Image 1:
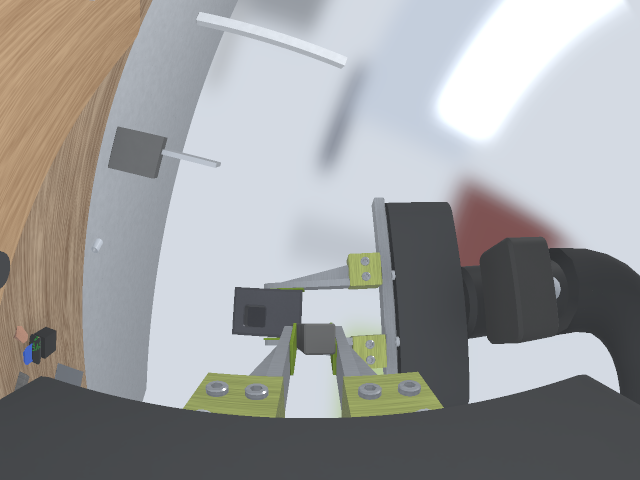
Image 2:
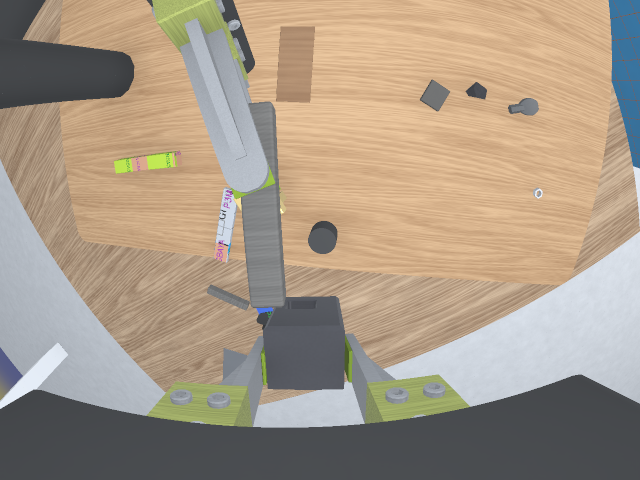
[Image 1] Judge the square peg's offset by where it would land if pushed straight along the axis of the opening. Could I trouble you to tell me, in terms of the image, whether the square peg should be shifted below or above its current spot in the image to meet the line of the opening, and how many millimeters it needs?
Above, 8.0 mm

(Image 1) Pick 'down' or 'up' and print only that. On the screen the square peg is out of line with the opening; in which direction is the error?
down

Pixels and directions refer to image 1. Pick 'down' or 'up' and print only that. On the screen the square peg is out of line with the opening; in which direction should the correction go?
up

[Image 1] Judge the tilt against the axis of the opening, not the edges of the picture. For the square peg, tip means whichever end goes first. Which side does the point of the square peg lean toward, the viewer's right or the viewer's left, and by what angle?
The viewer's left, 5.6°

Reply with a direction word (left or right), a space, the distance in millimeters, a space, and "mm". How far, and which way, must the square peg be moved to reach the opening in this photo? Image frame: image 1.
left 22.4 mm
